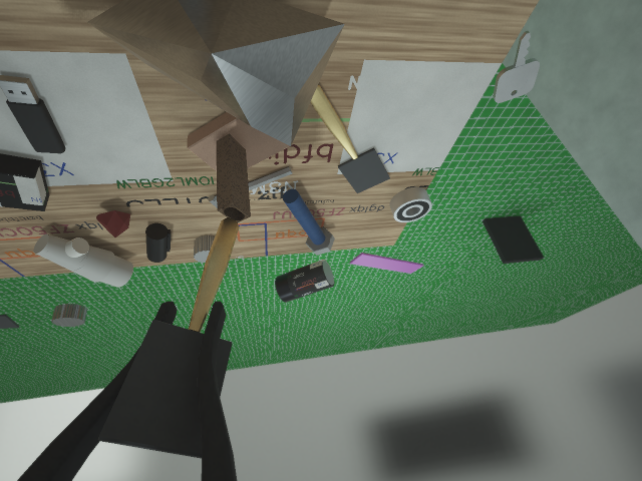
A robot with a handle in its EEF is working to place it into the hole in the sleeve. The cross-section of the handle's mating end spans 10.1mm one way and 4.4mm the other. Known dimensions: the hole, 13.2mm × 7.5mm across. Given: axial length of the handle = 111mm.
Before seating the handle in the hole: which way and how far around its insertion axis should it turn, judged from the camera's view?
clockwise 32°

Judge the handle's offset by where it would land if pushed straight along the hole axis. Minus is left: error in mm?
-1.7 mm

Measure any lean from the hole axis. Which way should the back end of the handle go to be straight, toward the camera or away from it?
Away from the camera, by 17°.

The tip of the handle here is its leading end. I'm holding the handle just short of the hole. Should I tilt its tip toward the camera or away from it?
Toward the camera.

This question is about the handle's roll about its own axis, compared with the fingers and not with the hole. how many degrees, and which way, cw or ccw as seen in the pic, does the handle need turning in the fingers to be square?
29° ccw

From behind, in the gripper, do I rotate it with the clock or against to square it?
against

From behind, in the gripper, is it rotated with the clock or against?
with

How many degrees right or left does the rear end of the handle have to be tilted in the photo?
12° right.
